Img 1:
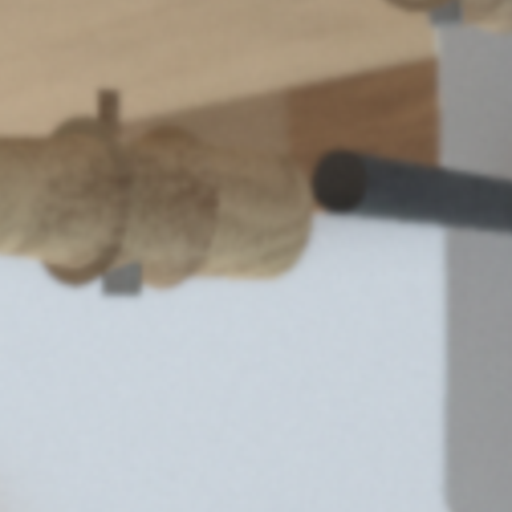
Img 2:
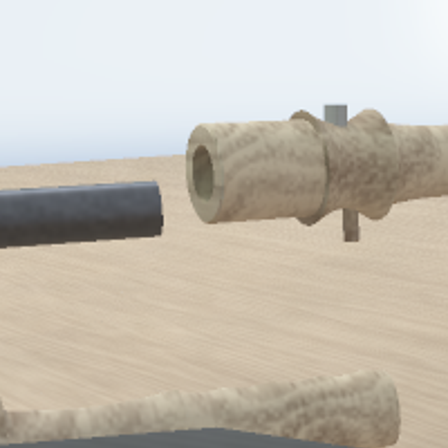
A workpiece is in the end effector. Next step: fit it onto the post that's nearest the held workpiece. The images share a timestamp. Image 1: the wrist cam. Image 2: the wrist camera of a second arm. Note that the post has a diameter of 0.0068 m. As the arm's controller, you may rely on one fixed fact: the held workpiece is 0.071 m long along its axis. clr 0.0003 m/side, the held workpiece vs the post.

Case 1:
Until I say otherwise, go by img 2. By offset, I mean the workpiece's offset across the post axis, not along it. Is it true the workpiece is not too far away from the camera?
No
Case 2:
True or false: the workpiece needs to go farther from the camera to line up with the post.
False
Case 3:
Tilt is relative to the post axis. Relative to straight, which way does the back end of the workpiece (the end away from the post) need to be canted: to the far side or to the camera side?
Camera side
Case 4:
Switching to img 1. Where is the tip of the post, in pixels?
(339, 182)
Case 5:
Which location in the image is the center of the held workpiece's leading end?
(269, 216)
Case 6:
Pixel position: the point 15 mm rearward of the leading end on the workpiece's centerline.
(151, 206)
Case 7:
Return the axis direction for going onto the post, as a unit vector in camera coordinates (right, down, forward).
[0.72, 0.00, 0.70]
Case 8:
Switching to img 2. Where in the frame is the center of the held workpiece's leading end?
(202, 173)
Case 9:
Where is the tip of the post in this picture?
(157, 208)
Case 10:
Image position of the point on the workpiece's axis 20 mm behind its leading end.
(348, 165)
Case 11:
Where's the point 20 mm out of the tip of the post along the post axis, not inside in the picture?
(319, 197)
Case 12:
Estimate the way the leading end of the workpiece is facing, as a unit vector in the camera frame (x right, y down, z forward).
[-0.81, 0.10, -0.58]
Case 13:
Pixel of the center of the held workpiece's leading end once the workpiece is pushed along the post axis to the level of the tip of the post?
(150, 176)
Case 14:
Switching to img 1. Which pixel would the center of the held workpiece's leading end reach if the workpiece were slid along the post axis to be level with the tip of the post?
(305, 219)
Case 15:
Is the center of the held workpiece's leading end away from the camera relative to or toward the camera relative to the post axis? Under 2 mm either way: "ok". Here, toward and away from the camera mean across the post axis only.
Away
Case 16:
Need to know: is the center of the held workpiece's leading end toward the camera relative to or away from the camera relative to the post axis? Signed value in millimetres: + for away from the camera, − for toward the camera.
+3.5
